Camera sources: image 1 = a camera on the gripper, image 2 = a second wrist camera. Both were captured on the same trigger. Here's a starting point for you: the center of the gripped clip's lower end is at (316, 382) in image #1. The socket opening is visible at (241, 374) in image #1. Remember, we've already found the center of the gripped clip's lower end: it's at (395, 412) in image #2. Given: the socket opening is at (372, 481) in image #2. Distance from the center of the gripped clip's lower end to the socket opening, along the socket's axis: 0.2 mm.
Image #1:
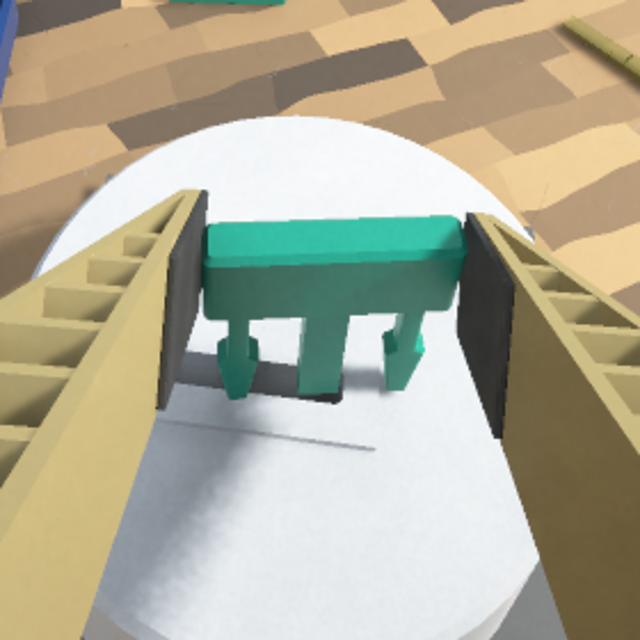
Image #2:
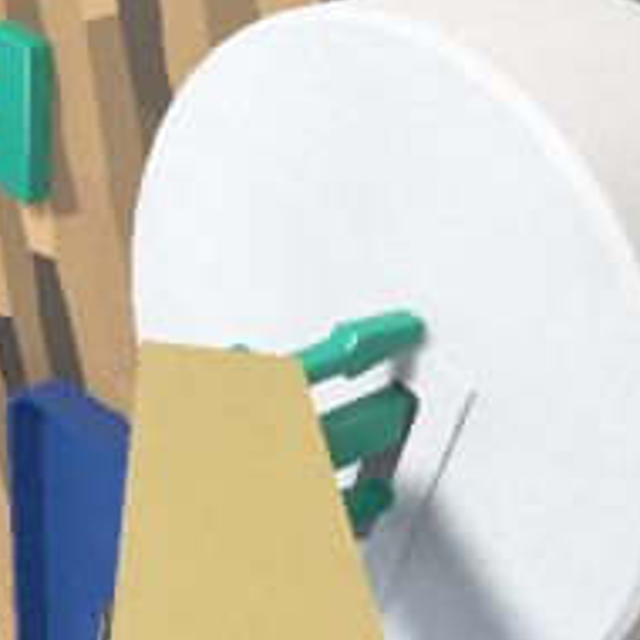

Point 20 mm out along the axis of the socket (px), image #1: (242, 312)
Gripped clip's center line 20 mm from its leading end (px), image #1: (324, 321)
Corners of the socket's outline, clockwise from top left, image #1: (143, 344), (344, 371), (342, 405), (135, 377)
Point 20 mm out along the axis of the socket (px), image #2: (269, 531)
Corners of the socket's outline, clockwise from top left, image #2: (392, 374), (422, 400), (354, 576), (328, 551)
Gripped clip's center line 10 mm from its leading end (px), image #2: (343, 436)
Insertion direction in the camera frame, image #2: [0.78, -0.35, 0.53]
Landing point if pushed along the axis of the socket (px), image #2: (396, 412)
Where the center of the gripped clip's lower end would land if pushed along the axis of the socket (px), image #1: (316, 383)

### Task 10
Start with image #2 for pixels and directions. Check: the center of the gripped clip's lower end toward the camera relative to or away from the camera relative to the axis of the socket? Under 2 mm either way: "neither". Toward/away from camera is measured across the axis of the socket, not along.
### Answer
Toward

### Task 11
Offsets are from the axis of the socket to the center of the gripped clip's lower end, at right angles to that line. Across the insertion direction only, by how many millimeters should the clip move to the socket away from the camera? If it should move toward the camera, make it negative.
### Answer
+10.8 mm

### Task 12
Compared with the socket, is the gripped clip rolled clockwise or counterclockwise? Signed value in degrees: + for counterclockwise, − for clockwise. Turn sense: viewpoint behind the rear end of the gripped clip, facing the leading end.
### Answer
11

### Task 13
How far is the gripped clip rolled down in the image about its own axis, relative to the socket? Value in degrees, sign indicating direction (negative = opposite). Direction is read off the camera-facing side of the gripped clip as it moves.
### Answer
-11

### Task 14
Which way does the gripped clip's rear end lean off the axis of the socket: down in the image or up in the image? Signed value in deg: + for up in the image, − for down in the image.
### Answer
0

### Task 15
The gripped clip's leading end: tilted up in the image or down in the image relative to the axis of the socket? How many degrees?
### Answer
0 deg

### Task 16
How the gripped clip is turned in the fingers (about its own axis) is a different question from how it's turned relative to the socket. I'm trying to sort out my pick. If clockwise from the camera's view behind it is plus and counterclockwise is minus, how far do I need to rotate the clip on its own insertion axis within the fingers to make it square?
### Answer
8°

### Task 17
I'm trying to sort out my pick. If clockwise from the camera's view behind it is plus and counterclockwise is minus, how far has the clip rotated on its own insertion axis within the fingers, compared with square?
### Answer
-8°
